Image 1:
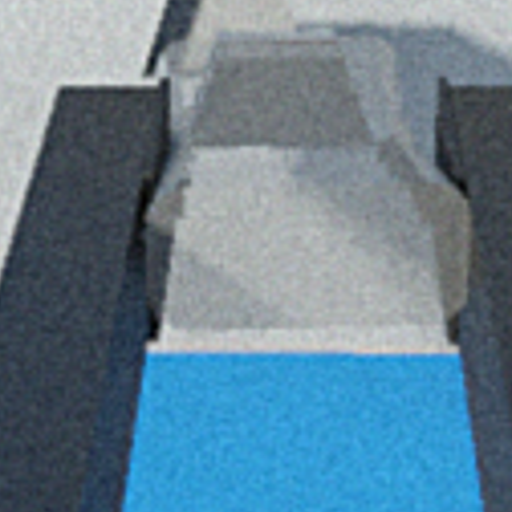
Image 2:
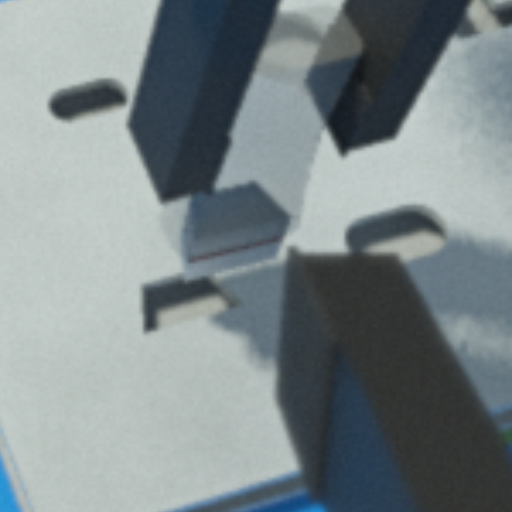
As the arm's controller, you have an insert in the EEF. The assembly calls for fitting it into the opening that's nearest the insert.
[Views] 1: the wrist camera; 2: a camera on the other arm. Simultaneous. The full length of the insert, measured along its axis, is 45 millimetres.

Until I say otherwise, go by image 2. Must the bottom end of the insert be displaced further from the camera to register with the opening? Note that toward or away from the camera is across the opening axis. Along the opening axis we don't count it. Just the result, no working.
no
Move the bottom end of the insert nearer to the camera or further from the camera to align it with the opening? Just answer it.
nearer
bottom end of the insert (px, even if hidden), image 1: (274, 69)
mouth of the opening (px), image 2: (183, 297)
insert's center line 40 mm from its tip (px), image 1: (304, 229)
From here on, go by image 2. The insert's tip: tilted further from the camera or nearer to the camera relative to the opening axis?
nearer
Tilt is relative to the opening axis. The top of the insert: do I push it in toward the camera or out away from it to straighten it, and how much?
In toward the camera, 4 degrees
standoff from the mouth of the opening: 10 mm
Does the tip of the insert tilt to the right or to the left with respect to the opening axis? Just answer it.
left
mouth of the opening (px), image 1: (226, 37)
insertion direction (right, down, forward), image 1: [0.01, -0.27, 0.96]
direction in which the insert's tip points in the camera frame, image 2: [-0.05, 0.61, 0.79]
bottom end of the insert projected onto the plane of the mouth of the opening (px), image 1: (276, 37)
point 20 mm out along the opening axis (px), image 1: (215, 104)
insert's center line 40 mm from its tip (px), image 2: (275, 67)
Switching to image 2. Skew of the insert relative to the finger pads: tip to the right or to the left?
left
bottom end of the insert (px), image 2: (220, 251)
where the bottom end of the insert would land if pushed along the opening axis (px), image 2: (211, 288)
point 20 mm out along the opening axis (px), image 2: (199, 223)
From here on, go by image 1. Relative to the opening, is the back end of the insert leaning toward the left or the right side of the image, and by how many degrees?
Toward the right side, 4 degrees
